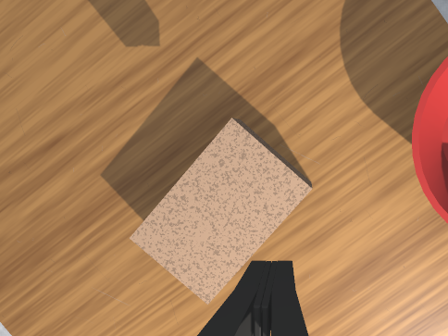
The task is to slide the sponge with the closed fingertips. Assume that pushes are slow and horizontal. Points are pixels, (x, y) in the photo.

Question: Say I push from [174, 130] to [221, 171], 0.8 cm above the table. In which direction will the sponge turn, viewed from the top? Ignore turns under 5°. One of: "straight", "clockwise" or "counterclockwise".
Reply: clockwise
